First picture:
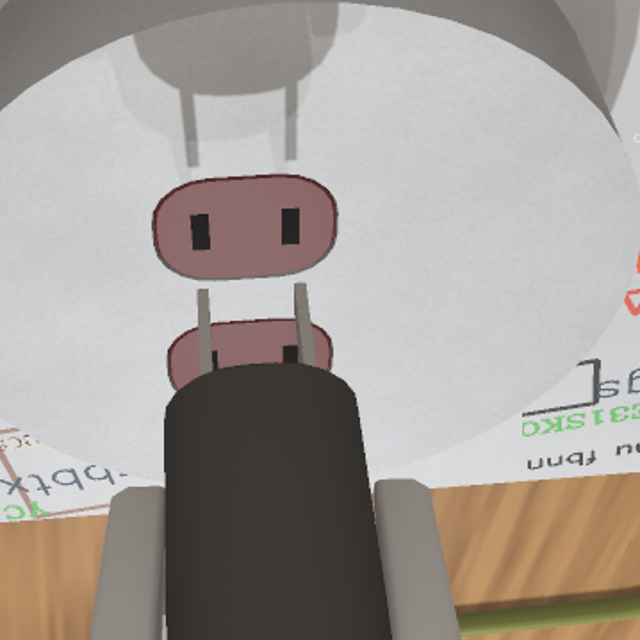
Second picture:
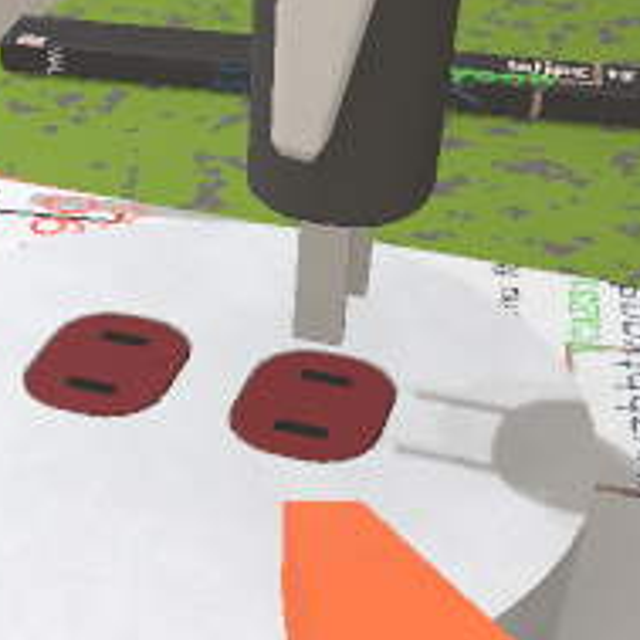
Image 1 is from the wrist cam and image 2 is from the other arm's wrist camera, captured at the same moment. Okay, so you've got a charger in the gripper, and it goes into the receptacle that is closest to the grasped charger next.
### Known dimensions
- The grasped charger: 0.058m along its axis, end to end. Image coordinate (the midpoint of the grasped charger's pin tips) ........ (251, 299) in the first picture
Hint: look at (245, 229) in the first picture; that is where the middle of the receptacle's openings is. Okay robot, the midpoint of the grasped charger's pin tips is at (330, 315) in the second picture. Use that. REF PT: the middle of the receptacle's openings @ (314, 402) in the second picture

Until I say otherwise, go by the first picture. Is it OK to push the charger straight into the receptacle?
No. Shift the charger 1.4 mm further from the camera. Then slide it straight in.
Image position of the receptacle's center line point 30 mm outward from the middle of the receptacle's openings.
(261, 406)
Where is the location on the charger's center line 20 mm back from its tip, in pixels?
(262, 426)
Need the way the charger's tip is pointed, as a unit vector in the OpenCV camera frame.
[-0.08, -0.68, 0.73]
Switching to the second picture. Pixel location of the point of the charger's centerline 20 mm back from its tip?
(342, 171)
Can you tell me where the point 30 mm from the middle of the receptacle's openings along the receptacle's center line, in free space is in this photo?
(328, 201)
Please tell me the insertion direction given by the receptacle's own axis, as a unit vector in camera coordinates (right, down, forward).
[-0.01, 0.74, 0.67]
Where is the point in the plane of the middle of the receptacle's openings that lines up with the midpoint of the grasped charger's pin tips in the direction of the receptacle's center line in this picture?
(323, 404)
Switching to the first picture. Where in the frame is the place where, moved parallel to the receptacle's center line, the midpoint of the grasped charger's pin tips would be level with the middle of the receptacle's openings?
(245, 222)
